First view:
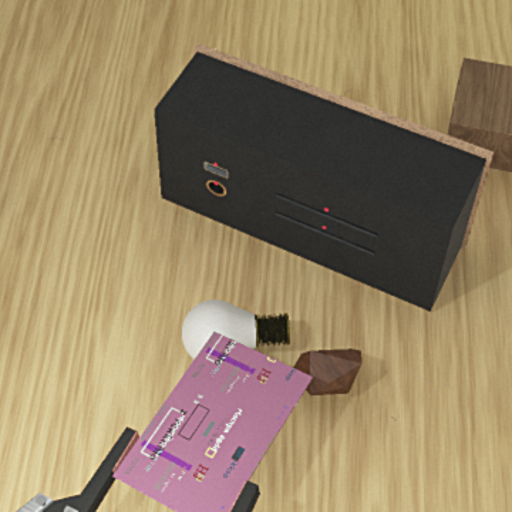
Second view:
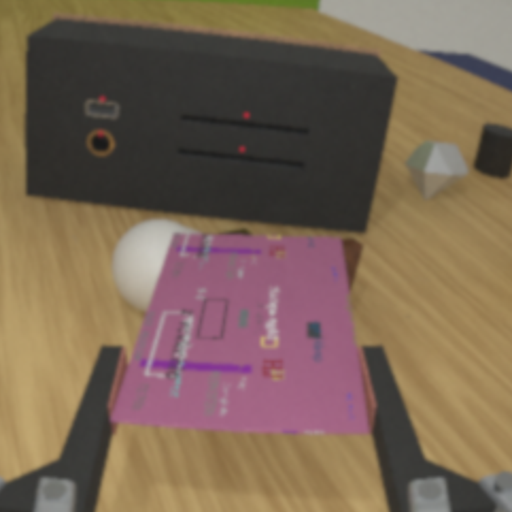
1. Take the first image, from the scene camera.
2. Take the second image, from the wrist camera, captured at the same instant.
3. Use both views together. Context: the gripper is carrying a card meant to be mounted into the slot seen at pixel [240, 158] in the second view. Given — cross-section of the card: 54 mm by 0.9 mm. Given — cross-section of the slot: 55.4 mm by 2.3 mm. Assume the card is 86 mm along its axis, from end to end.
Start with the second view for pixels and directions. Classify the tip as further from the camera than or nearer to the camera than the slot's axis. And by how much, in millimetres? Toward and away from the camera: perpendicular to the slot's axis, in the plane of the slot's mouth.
Nearer, 5.3 mm
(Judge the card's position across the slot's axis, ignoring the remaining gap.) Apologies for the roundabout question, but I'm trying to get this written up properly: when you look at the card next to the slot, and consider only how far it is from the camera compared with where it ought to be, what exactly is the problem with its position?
It's too close to the camera
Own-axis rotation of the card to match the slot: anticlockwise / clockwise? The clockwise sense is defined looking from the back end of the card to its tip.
Clockwise
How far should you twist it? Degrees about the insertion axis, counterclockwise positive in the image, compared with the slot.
-7
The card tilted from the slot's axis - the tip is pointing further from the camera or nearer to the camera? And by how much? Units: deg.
0°
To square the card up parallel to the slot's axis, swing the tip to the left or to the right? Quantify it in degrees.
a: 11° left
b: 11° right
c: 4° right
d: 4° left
d
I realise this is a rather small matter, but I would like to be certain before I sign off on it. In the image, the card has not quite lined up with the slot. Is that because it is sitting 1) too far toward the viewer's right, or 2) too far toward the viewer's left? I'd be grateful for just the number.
1
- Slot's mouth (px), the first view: (323, 232)
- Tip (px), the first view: (262, 353)
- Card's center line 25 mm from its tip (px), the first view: (235, 394)
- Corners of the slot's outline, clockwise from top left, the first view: (276, 211), (373, 251), (373, 254), (275, 214)
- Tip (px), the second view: (256, 236)
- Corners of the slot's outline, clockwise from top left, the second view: (179, 149), (302, 163), (301, 167), (178, 154)
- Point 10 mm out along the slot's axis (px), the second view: (240, 167)
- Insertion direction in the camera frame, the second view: [0.00, -0.35, 0.94]
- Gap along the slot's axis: 81.3 mm
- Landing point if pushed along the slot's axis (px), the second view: (252, 147)
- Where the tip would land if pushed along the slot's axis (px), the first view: (332, 229)
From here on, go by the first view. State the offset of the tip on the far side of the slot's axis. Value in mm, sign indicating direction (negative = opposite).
-6.9
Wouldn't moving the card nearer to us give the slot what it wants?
No
